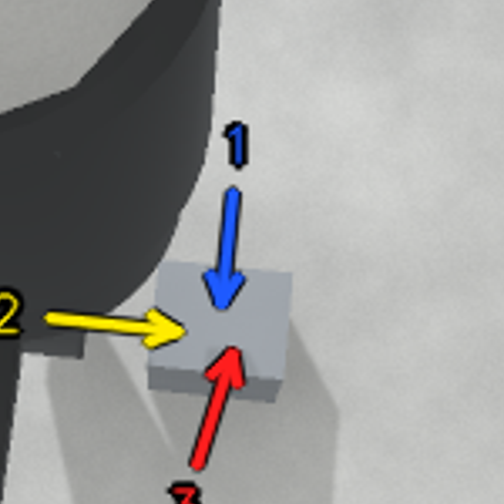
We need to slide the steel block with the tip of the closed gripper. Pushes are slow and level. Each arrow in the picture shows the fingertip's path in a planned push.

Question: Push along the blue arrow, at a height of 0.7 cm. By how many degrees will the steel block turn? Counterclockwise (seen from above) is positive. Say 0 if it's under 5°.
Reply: 0
